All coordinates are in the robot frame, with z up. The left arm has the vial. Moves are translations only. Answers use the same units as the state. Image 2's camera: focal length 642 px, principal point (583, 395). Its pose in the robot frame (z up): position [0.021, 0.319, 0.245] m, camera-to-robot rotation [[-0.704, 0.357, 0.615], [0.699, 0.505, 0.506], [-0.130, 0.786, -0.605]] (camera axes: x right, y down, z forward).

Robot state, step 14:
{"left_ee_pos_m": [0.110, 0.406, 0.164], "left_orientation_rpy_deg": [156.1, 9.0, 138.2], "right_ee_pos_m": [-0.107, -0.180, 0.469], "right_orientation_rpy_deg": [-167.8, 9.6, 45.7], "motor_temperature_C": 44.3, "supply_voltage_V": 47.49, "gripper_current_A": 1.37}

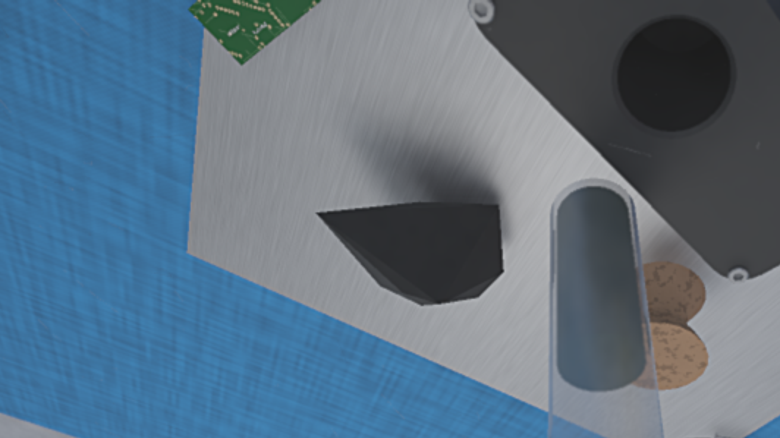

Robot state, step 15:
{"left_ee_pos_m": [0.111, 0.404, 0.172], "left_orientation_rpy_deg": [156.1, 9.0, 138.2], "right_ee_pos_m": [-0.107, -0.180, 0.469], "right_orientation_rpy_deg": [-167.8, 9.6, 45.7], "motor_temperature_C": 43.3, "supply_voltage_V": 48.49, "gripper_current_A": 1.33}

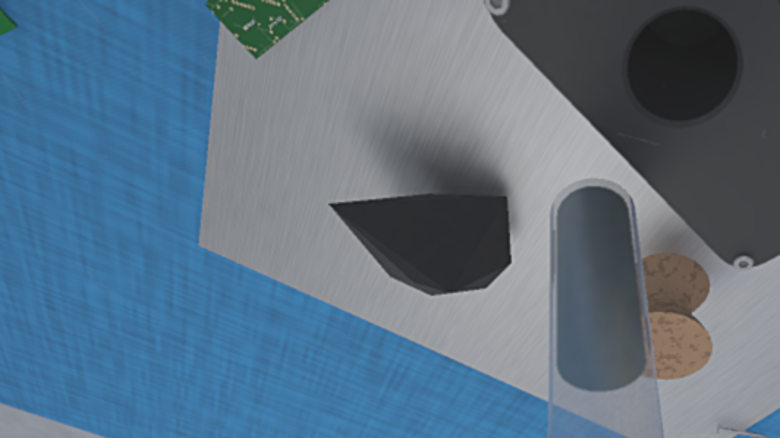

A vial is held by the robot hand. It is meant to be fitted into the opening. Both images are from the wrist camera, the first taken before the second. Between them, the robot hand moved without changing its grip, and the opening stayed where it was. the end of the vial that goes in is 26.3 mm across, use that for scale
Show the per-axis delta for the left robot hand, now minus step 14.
[0.001, -0.002, 0.008]
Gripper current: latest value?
1.33 A
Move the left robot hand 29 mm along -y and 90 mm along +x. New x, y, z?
[0.201, 0.375, 0.172]
